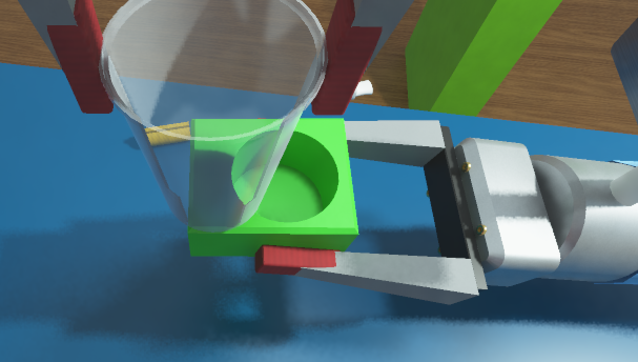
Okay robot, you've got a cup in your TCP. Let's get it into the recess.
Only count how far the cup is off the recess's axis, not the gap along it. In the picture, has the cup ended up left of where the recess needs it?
Yes

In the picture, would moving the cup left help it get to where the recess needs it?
No

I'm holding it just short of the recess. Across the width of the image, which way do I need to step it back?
To the right.

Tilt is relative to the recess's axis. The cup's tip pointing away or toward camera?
toward

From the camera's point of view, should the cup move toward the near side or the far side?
Toward the far side.

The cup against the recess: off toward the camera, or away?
toward the camera
